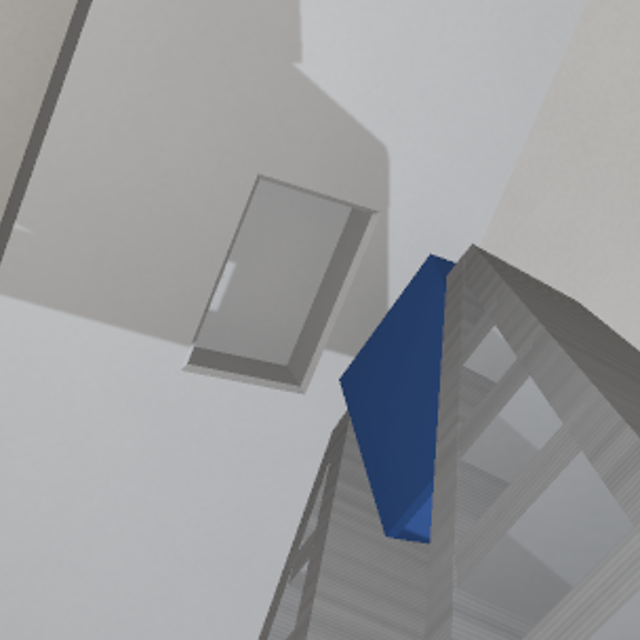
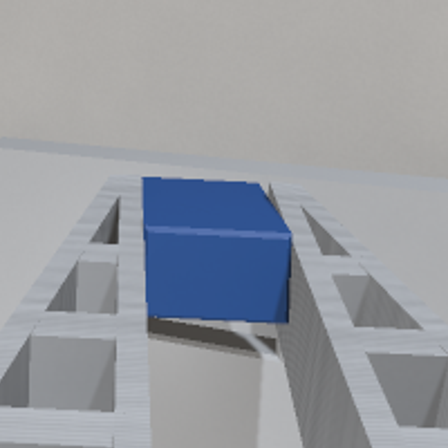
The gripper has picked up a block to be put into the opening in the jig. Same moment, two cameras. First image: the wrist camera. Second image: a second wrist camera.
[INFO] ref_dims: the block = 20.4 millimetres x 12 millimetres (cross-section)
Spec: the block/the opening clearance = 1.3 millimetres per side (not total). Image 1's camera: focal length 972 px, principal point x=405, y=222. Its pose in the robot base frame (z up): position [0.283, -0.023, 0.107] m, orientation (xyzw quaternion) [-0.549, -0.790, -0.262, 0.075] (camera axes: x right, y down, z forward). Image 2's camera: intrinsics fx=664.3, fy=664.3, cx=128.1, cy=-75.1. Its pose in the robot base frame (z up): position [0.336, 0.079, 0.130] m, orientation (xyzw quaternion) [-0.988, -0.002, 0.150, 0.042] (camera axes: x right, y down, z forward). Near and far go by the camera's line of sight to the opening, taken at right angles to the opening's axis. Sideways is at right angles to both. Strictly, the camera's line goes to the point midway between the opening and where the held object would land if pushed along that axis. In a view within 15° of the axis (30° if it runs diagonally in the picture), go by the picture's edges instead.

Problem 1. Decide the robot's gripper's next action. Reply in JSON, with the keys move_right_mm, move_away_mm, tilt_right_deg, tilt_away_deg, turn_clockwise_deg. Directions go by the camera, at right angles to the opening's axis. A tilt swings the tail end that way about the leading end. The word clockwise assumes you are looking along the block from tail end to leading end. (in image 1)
{"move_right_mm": -9.3, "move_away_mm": -13.6, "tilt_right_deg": 16, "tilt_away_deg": -9, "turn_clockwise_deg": -2}
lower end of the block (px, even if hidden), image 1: x=423, y=327
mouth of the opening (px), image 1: x=282, y=290
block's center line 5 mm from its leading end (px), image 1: x=435, y=357
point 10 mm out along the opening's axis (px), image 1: x=310, y=326
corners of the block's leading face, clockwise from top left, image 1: x=430, y=255, x=503, y=281, x=416, y=391, x=344, y=373
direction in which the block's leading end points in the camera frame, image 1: [-0.26, -0.59, 0.76]
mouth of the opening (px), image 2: x=209, y=301
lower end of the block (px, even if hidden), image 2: x=196, y=214
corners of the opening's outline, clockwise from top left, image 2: x=147, y=249, x=276, y=267, x=276, y=357, x=146, y=334
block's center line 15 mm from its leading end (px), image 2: x=208, y=250
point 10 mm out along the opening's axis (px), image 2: x=198, y=330
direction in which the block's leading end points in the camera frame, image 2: [-0.01, 0.08, 1.00]
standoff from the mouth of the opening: 5.2 mm
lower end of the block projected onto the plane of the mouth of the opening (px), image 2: x=202, y=204
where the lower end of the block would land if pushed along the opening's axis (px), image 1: x=405, y=310
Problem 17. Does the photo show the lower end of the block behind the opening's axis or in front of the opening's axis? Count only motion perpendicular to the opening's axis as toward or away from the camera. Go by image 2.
in front
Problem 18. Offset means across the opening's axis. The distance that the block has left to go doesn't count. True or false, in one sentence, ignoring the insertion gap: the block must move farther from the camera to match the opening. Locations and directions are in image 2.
True, it must move farther from the camera.
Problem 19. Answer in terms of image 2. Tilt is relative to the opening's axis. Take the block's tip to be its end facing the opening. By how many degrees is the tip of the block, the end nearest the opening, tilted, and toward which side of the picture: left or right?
16° to the left
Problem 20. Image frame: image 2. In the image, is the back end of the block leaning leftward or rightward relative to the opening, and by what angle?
Rightward, 16°
